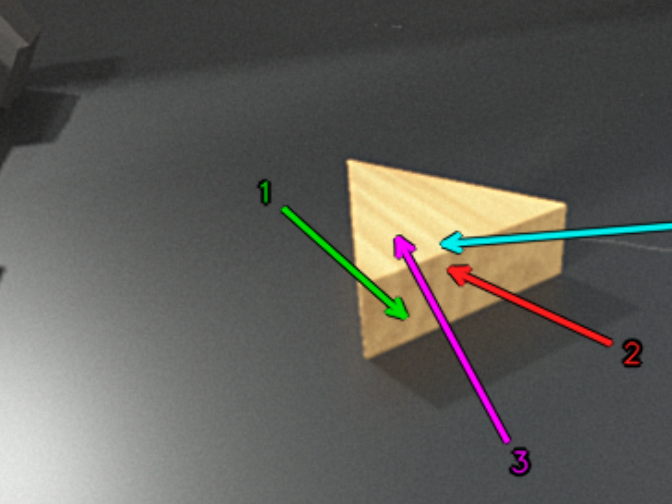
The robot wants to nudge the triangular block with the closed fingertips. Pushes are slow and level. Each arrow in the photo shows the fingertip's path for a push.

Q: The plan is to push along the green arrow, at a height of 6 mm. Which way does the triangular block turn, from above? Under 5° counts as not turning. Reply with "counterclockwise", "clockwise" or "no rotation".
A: counterclockwise
